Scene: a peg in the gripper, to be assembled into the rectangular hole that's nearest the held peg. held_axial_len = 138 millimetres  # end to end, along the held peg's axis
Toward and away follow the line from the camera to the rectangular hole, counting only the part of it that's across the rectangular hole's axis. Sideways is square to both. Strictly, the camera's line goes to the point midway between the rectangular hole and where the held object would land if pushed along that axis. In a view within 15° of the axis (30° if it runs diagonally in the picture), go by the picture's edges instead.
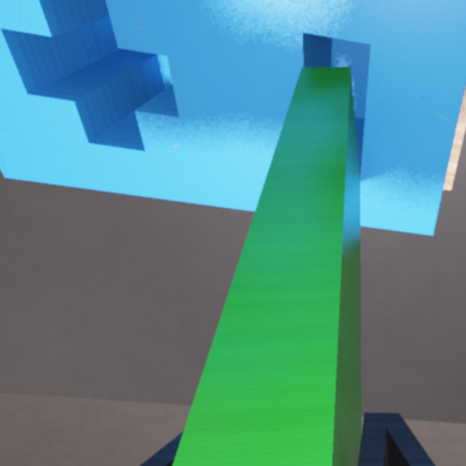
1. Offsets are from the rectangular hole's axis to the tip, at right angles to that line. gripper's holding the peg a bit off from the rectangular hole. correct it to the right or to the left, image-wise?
to the left

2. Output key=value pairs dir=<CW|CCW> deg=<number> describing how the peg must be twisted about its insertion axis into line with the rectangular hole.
dir=CW deg=8.3

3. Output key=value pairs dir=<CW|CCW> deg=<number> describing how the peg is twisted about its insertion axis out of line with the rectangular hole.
dir=CCW deg=8.3

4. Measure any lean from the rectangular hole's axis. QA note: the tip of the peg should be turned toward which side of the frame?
Right

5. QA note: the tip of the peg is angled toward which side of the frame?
Left

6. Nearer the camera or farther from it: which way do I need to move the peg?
Nearer the camera.
